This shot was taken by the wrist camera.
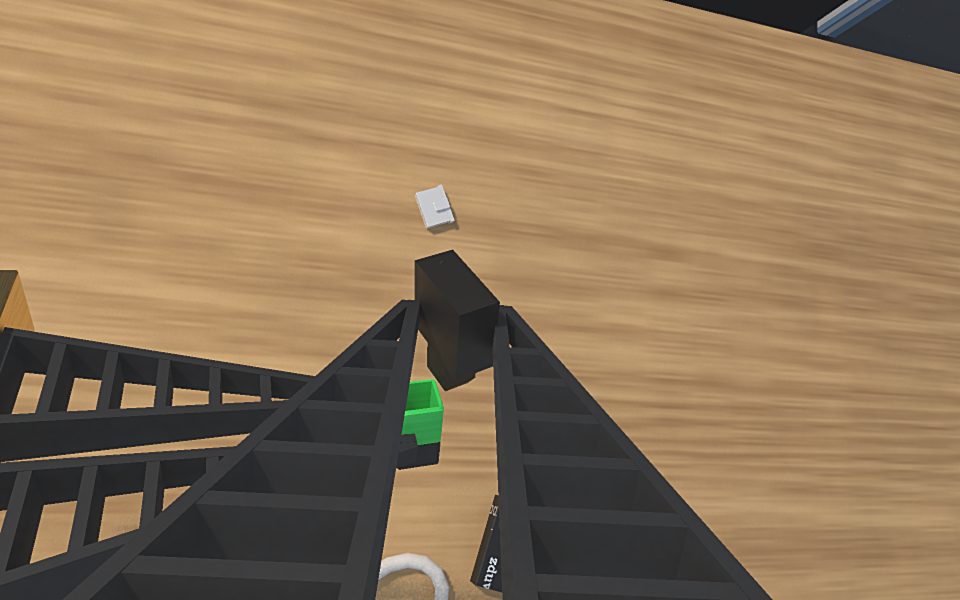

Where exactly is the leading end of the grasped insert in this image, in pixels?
x=450, y=378

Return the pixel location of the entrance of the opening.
x=418, y=395

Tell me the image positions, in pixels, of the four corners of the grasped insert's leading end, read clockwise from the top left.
x=433, y=374, x=455, y=366, x=467, y=383, x=445, y=391

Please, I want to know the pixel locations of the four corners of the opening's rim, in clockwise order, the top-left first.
x=397, y=385, x=431, y=381, x=439, y=406, x=403, y=411

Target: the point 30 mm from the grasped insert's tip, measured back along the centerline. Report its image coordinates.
x=455, y=289

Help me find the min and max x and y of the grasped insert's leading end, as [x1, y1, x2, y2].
[433, 366, 467, 391]

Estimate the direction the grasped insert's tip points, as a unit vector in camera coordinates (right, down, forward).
[-0.07, 0.76, 0.64]

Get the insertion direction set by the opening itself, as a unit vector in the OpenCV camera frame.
[-0.10, 0.79, 0.61]

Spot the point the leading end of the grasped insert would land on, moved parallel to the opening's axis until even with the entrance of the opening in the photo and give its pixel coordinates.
x=447, y=409

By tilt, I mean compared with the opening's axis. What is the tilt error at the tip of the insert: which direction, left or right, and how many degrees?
Right, 2°

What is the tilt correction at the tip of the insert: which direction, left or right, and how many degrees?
Left, 2°

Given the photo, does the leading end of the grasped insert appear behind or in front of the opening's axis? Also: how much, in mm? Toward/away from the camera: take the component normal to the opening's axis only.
in front, 4.1 mm

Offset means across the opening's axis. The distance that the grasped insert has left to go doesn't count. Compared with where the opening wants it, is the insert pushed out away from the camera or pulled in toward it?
Pulled in

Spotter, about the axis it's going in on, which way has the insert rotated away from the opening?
Counterclockwise

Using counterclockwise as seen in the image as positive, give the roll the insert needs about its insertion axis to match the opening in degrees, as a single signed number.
-15

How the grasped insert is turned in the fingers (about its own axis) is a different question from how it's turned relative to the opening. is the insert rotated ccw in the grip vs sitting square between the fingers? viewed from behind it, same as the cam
yes

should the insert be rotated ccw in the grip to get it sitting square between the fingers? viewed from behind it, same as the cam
no

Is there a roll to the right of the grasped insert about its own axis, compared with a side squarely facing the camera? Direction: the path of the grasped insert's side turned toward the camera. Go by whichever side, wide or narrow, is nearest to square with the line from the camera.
yes

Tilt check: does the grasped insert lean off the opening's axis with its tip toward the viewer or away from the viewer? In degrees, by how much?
away, 2°

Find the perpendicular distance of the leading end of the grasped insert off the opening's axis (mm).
9.2 mm

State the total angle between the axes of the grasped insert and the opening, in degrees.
3°
